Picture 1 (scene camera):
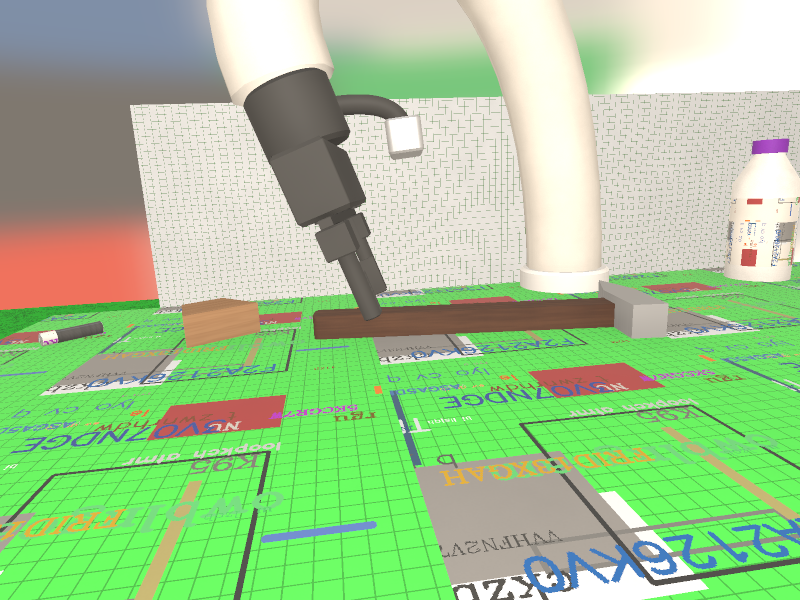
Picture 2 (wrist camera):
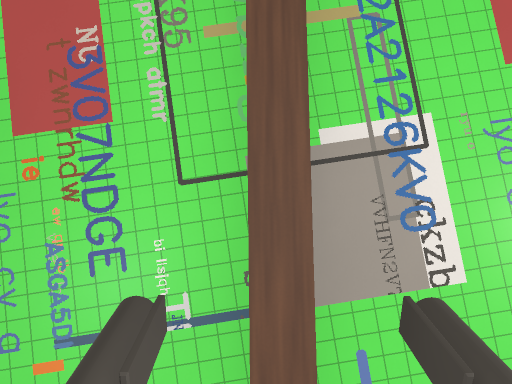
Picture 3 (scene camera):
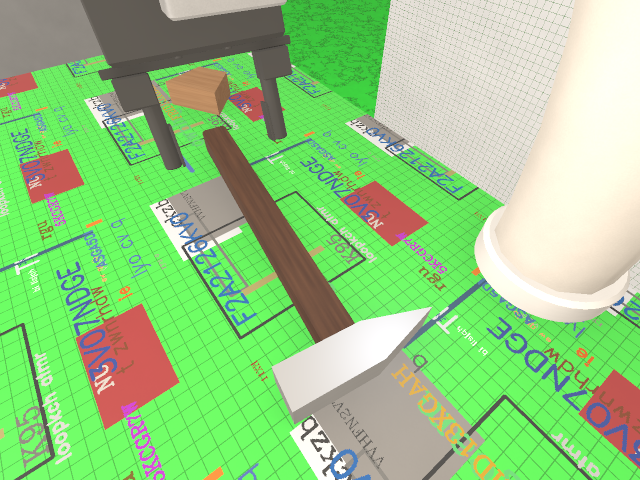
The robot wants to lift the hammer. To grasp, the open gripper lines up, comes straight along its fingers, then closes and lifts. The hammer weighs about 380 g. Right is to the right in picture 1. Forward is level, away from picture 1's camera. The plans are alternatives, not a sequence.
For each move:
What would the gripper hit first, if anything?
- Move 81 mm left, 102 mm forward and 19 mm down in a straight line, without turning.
The hammer
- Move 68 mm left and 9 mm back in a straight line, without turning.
Nothing
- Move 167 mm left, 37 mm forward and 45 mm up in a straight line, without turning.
Nothing
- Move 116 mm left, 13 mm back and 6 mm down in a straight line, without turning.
The trapezoidal block
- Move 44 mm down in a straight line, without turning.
The table
